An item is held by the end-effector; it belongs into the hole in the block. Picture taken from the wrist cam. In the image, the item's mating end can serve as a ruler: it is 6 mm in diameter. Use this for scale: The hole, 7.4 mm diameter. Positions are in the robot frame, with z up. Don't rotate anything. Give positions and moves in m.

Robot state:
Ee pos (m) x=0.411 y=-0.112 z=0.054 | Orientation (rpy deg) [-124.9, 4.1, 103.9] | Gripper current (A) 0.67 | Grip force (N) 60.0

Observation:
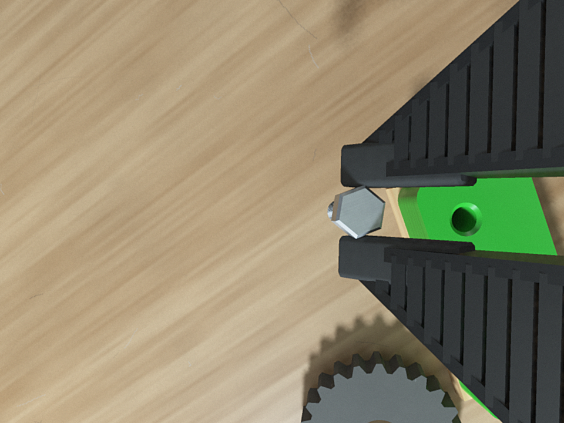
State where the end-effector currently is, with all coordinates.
x=0.411 y=-0.112 z=0.054
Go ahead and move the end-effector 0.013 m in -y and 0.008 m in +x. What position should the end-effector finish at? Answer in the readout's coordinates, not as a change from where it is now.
x=0.419 y=-0.125 z=0.054
